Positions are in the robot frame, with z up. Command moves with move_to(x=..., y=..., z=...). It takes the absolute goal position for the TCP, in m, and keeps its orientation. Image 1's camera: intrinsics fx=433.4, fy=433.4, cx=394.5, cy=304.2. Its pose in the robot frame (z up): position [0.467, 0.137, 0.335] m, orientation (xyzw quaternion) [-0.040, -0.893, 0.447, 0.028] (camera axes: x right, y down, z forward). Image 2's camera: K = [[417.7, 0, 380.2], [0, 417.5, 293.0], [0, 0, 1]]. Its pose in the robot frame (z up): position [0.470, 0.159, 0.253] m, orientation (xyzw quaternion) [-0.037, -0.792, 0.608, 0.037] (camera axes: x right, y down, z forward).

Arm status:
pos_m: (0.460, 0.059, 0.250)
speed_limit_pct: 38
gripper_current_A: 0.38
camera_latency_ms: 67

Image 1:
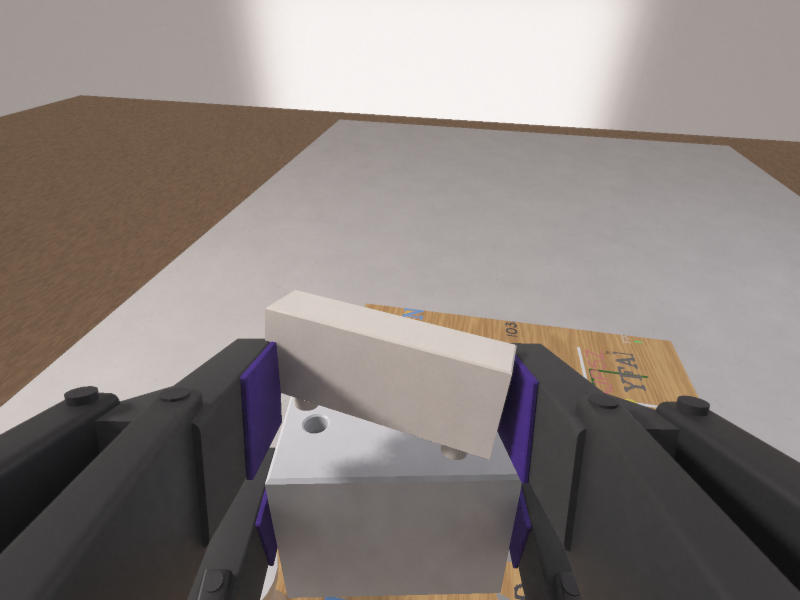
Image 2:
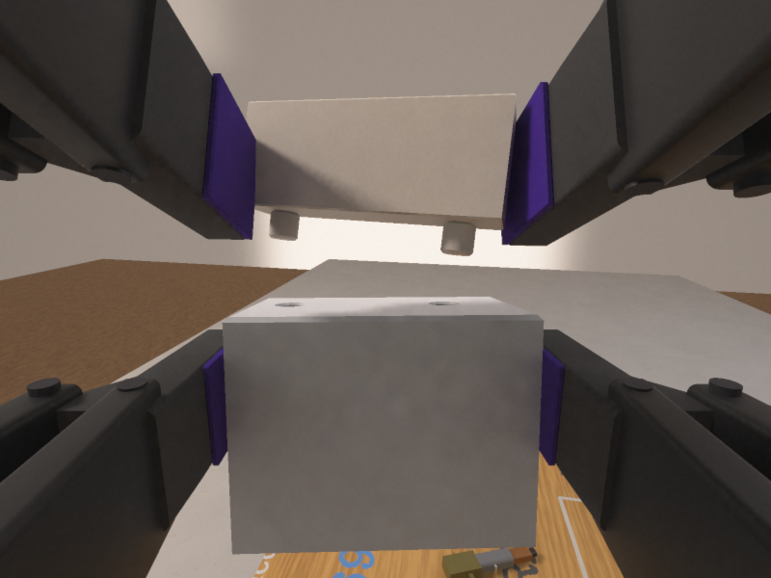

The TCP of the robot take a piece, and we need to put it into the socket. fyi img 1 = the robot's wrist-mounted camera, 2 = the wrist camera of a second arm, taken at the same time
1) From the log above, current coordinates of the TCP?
(0.460, 0.059, 0.250)
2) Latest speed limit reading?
38%
